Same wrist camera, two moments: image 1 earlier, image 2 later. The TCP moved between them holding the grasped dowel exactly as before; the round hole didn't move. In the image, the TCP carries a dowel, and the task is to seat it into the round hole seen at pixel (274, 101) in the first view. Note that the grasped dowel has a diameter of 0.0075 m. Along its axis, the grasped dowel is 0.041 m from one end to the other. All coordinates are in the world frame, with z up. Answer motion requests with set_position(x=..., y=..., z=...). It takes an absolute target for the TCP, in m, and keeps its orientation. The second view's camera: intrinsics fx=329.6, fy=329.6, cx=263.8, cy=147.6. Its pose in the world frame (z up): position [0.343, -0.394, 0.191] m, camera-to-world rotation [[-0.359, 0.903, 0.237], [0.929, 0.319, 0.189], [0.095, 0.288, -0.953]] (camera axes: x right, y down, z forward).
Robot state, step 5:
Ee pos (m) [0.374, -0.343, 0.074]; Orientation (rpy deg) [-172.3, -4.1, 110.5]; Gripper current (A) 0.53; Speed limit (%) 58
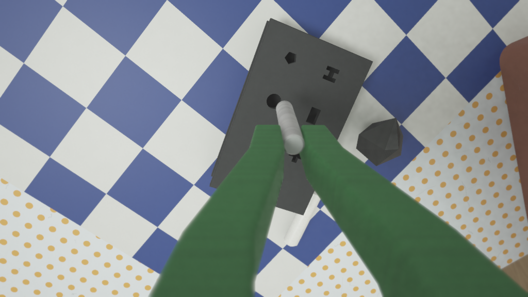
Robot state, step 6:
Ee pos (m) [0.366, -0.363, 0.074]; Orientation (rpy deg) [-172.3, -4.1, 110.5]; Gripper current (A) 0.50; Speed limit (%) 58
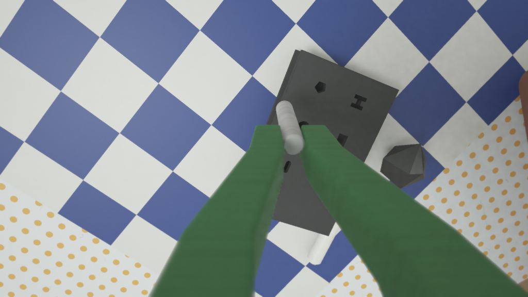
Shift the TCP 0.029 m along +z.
set_position(x=0.366, y=-0.363, z=0.103)
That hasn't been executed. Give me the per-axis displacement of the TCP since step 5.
[-0.008, -0.020, 0.000]
